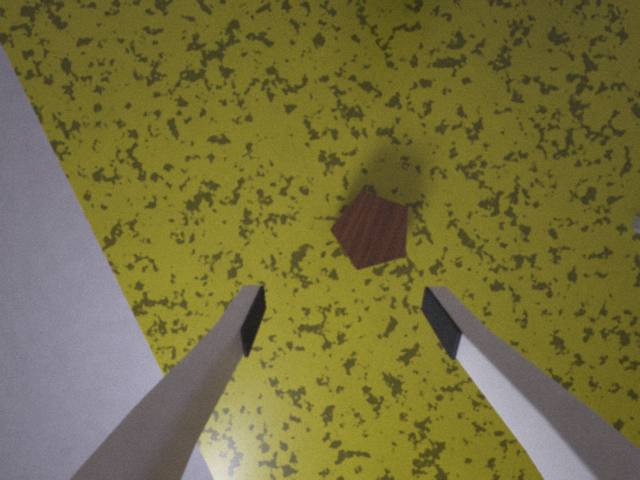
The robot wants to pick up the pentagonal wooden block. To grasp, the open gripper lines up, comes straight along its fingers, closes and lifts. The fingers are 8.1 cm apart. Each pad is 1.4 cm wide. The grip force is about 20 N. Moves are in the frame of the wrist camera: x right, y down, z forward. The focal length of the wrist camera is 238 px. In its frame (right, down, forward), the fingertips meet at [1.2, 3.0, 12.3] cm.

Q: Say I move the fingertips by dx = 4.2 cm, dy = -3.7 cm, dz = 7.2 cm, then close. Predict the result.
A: A finger hits the pentagonal wooden block on the way in.

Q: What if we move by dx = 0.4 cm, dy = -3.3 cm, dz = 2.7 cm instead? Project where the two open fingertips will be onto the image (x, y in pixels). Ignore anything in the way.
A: [281, 233] and [410, 234]

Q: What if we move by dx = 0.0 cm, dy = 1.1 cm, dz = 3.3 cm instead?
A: [276, 302] and [400, 303]

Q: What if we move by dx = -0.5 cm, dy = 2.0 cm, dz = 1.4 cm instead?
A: [261, 325] and [402, 327]

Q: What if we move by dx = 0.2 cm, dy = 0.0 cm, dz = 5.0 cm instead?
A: [283, 280] and [395, 281]
